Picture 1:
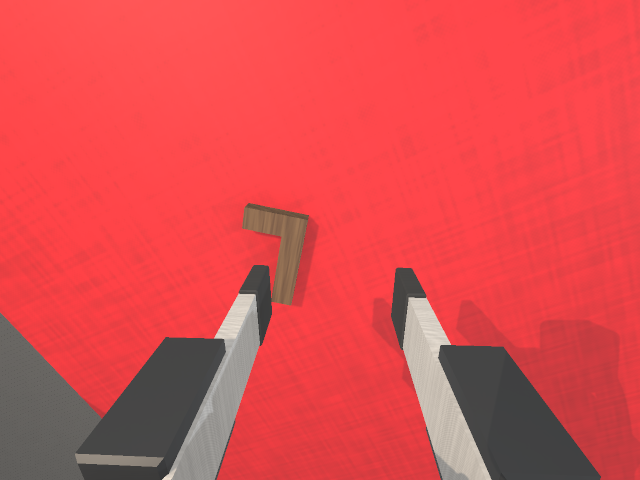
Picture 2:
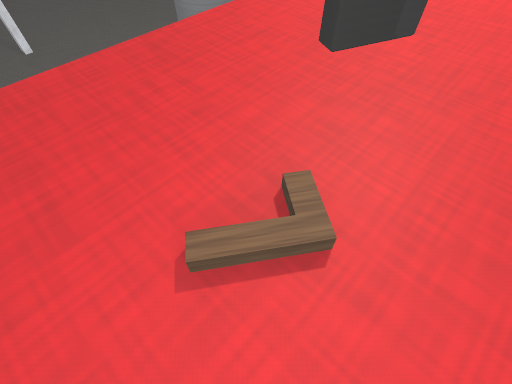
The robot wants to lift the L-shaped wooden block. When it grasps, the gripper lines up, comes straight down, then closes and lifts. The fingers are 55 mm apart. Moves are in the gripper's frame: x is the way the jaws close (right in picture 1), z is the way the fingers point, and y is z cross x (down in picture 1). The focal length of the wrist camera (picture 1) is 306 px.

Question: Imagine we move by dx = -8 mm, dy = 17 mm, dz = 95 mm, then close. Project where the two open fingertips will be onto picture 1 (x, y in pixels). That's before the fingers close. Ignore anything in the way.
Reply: (285, 246) and (357, 247)

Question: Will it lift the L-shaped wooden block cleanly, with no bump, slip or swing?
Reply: No

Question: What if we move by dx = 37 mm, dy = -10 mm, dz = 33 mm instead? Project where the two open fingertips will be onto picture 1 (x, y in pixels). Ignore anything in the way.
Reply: (350, 244) and (454, 245)

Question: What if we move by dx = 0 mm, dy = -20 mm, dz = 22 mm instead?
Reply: (277, 231) and (388, 233)

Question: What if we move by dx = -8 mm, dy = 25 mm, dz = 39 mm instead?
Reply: (273, 293) and (364, 295)

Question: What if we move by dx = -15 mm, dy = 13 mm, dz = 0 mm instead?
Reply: (239, 313) and (357, 316)
